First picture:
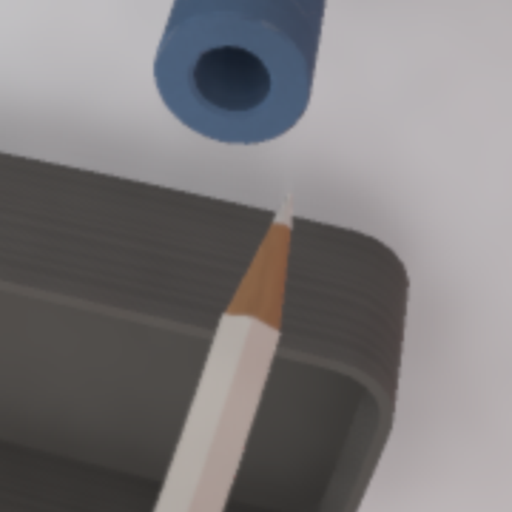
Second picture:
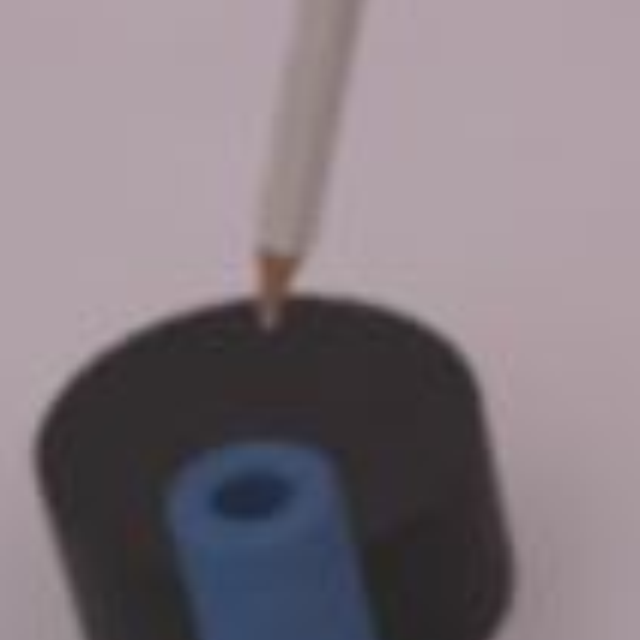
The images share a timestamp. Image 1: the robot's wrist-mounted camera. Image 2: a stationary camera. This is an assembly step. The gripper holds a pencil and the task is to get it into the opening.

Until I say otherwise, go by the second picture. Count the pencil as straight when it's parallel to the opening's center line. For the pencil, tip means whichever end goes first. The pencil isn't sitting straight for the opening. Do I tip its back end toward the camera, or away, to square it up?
Away
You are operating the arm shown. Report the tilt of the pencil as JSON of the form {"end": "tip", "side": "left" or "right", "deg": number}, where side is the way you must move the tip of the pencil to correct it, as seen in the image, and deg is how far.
{"end": "tip", "side": "right", "deg": 15}
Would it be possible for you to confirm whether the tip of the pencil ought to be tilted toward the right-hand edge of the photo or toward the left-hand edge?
It ought to be tilted toward the right-hand edge.
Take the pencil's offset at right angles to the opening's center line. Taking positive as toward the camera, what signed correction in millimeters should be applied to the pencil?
+7.1 mm
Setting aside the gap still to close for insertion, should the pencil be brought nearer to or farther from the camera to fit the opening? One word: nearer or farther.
nearer
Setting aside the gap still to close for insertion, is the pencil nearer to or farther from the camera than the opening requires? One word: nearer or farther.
farther
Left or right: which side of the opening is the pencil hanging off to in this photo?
right
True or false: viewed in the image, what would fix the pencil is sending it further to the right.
False
